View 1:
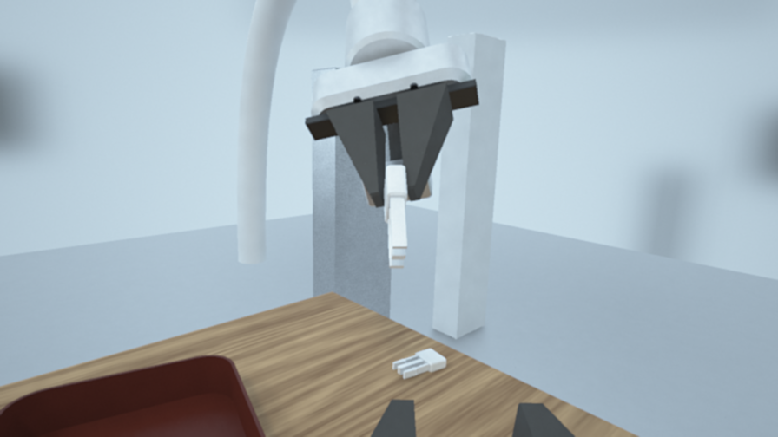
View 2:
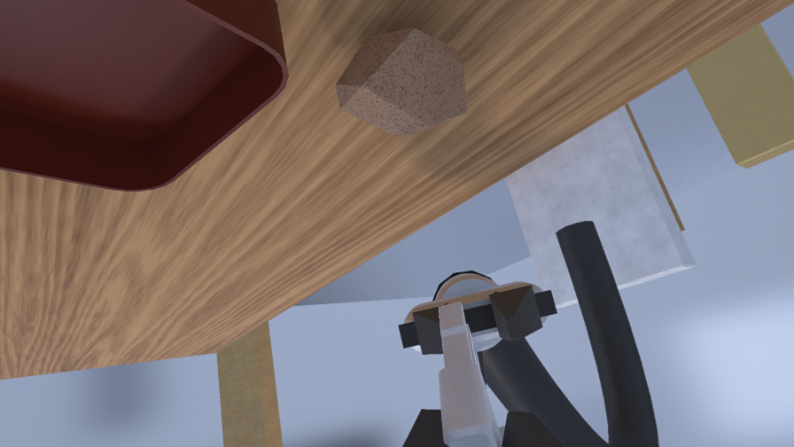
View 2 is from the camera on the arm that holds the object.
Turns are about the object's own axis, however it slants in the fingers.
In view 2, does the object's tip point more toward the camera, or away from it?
Away

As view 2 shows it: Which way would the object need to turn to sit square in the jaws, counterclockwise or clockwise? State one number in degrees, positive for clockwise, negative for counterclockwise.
18.8

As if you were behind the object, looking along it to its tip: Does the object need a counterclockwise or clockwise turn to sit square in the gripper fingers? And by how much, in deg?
18.8° clockwise

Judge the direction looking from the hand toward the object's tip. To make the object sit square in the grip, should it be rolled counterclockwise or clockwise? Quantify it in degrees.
18.8° clockwise

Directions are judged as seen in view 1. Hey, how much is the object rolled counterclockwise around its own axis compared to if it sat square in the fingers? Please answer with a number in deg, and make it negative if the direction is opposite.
-18.8
